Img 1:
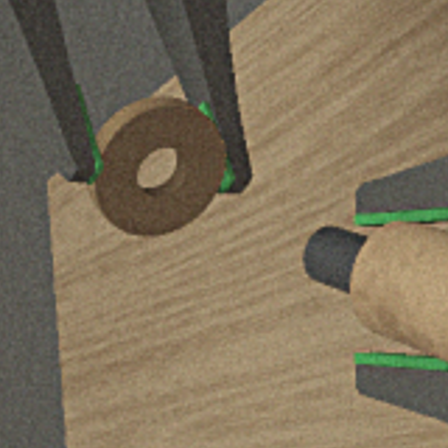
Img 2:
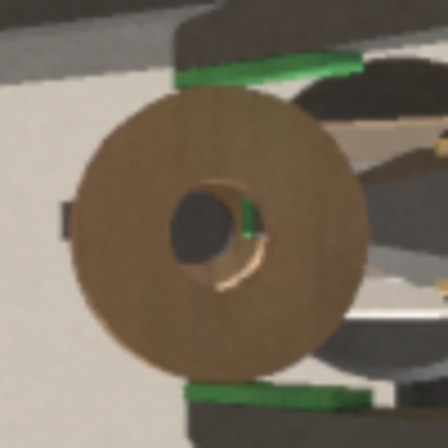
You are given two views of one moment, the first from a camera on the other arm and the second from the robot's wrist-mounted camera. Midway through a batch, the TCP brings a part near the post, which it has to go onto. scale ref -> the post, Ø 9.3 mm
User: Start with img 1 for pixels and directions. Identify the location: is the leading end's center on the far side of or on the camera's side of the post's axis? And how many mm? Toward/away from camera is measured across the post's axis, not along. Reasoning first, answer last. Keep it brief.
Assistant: Leading end at (162, 173), post at (326, 254)
Gap along the axis ≈ 50.0 mm
Pushed straight on, it lands at (325, 222)
Its miss has a component of 10.2 px towards the camera
Scale that way ≈ 4.78 px/mm
Offset = 10.2 / 4.78 = 2.1 mm
Final answer: camera's side, 2.1 mm
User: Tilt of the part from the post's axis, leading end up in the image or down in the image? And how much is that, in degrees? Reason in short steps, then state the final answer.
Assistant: Leading end at (162, 173)
10 mm back along its center line: (141, 152)
If it were straight, that would be at (136, 165)
The difference has a component of 13.6 px up in the image
At about 5.04 px/mm, that's 13.6 / 5.04 = 2.7 mm
Its tail end leans asin(2.7 / 10) = 16° that way, so its leading end points down in the image
Final answer: down, 16°
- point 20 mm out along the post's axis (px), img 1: (253, 229)
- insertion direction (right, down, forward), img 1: [0.61, 0.24, -0.76]
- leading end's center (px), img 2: (213, 236)
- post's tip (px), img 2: (192, 227)
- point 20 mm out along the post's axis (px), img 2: (181, 226)
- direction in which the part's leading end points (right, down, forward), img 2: [-0.11, 0.06, 0.99]
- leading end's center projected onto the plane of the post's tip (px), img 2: (233, 235)
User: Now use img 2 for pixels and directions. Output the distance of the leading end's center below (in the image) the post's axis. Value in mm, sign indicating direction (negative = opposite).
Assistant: 1.0
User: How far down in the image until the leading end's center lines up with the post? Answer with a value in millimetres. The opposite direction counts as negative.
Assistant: -1.0
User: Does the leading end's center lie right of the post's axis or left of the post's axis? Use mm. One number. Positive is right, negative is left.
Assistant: 5.0
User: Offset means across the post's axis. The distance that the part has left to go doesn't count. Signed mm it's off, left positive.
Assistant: -5.0 mm
